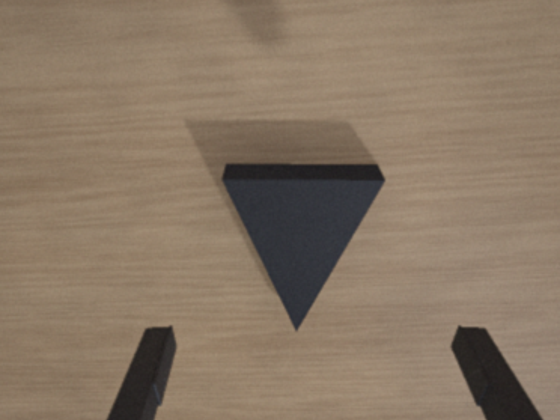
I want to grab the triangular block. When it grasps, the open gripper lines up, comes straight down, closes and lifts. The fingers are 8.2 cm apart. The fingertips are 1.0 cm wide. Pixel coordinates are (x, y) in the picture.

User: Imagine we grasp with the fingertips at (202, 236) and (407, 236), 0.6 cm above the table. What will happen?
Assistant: It's held firmly, and lifts cleanly.
